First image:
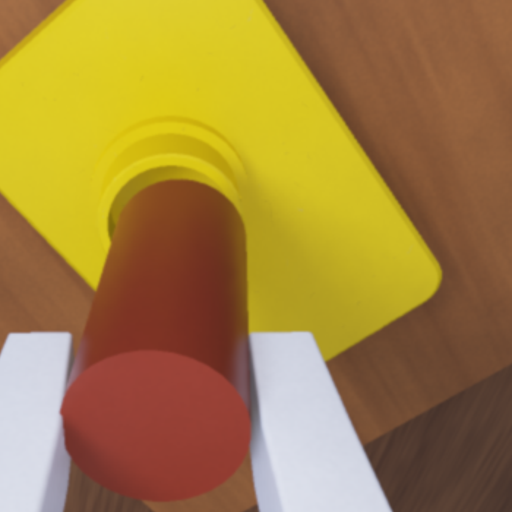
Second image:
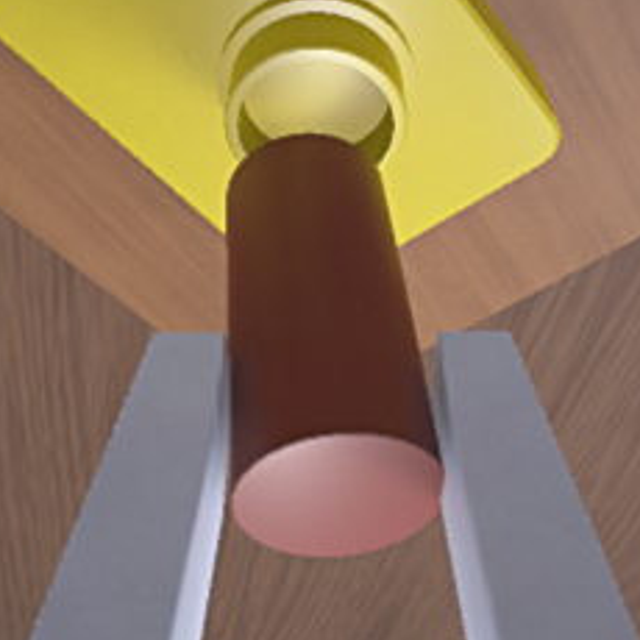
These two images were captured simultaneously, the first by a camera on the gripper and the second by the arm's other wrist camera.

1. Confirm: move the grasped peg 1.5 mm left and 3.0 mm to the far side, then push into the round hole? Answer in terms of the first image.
No. Swing the grasped peg's rear end 4.9° right, pivoting on its tip. Then make that move, and slide it straight in.

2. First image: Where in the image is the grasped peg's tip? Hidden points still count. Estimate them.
[180, 241]

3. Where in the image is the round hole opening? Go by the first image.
[170, 226]

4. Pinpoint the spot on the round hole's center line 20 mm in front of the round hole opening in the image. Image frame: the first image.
[172, 280]

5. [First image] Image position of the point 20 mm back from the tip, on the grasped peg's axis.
[171, 304]

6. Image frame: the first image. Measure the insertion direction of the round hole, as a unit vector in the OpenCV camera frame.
[0.00, -0.56, 0.83]

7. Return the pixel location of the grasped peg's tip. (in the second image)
[305, 198]

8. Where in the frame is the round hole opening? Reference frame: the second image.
[315, 127]

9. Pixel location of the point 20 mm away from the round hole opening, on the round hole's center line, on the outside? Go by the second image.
[314, 215]

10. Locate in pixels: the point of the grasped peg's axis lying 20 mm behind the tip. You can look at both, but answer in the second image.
[317, 303]

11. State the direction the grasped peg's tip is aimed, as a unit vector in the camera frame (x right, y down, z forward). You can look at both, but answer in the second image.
[-0.09, -0.73, 0.68]

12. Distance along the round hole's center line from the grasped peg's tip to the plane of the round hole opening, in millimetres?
12.6 mm

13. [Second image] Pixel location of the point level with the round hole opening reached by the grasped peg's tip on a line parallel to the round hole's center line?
[306, 145]

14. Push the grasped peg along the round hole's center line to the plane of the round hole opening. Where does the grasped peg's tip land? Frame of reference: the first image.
[178, 210]
